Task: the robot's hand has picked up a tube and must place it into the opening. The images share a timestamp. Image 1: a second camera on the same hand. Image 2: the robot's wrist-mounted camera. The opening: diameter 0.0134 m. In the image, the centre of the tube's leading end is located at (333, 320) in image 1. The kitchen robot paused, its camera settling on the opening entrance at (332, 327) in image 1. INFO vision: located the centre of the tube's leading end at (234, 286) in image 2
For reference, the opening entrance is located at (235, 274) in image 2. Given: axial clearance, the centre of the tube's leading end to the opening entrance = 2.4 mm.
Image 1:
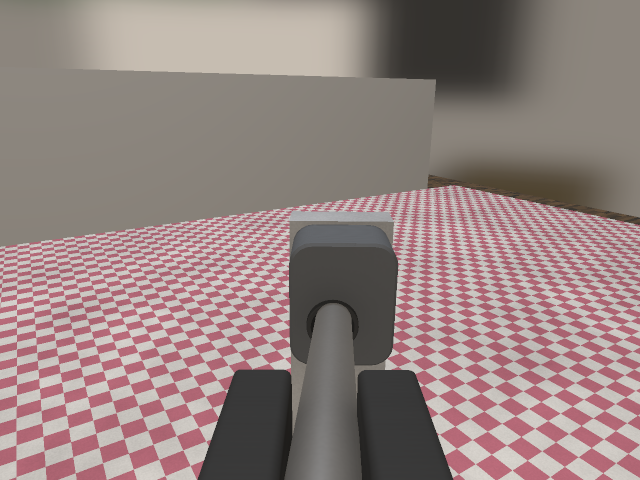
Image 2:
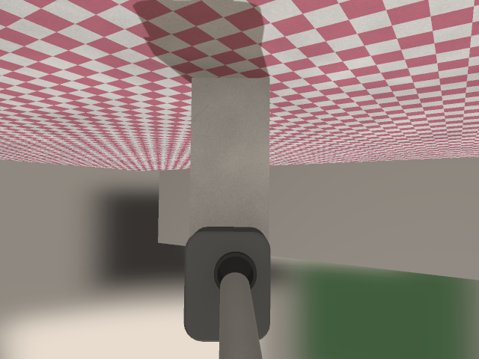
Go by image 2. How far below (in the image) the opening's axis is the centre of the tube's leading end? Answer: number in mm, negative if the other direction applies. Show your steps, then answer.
Leading end at (234, 286), opening at (235, 274)
Gap along the axis ≈ 2.4 mm
Pushed straight in, it lands at (234, 284)
Its miss has a component of 10.1 px down in the image
Scale that way ≈ 2.74 px/mm
Offset = 10.1 / 2.74 = 3.7 mm
Answer: +3.7
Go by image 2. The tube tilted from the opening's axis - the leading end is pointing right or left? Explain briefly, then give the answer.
Leading end at (234, 286)
30 mm back along its center line: (238, 335)
If it were straight, that would be at (234, 315)
The difference has a component of 4.6 px right
At about 3.64 px/mm, that's 4.6 / 3.64 = 1.3 mm
Its back end leans asin(1.3 / 30) = 2° that way, so its leading end points left
Answer: left
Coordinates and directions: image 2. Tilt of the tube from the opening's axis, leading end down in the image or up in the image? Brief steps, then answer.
Leading end at (234, 286)
30 mm back along its center line: (238, 335)
If it were straight, that would be at (234, 315)
The difference has a component of 20.2 px down in the image
At about 3.7 px/mm, that's 20.2 / 3.7 = 5.5 mm
Its back end leans asin(5.5 / 30) = 11° that way, so its leading end points up in the image
Answer: up
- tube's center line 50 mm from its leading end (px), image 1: (328, 400)
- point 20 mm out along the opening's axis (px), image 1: (334, 364)
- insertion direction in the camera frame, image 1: [0.01, -0.30, 0.95]
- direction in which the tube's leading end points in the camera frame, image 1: [0.05, -0.12, 0.99]
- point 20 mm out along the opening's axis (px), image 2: (235, 289)
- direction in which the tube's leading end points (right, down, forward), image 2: [-0.04, -0.14, 0.99]
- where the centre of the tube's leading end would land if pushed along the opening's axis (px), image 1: (333, 316)
